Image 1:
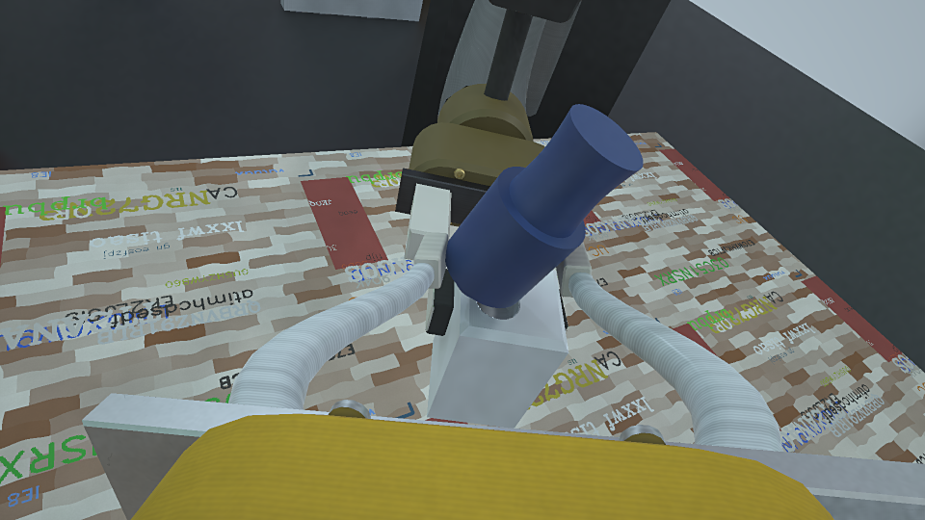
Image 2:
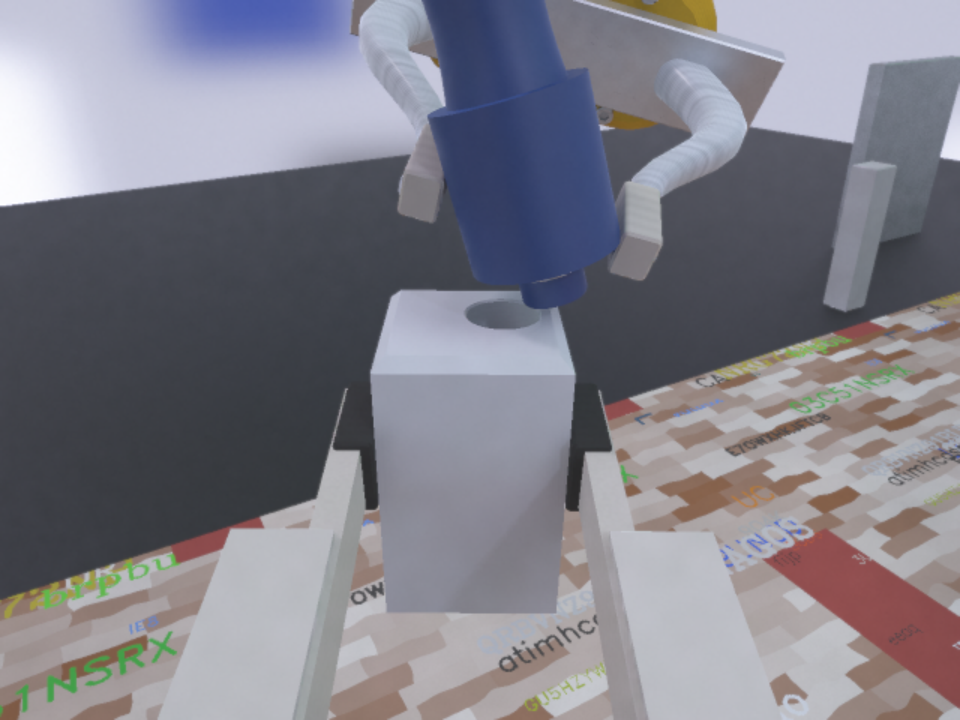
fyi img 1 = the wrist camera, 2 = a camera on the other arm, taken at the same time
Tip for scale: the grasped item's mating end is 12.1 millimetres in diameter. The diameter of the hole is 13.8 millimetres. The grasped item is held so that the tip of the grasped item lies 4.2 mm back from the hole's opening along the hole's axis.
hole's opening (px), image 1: [497, 300]
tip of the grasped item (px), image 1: [471, 283]
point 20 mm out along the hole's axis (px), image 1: [517, 256]
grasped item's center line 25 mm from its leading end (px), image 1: [517, 233]
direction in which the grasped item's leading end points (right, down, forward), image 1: [-0.49, 0.57, 0.66]
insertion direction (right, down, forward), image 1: [-0.23, 0.67, 0.70]
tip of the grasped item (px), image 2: [555, 295]
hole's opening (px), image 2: [502, 313]
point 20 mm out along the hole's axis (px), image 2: [505, 208]
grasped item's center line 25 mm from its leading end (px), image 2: [523, 161]
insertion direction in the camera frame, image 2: [0.00, 0.89, 0.46]
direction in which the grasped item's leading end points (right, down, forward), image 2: [0.27, 0.87, 0.41]
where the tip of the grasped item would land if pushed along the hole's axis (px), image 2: [554, 316]
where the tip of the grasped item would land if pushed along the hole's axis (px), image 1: [468, 291]
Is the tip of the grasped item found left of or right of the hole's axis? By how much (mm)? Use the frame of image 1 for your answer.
9.6 mm left
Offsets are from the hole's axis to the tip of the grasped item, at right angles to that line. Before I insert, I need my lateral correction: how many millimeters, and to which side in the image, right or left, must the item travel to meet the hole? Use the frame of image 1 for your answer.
9.6 mm, right
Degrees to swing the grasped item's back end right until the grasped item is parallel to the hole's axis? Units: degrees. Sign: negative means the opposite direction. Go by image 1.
-15.9
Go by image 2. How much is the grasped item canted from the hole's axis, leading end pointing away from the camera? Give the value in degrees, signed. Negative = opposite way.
-1.0
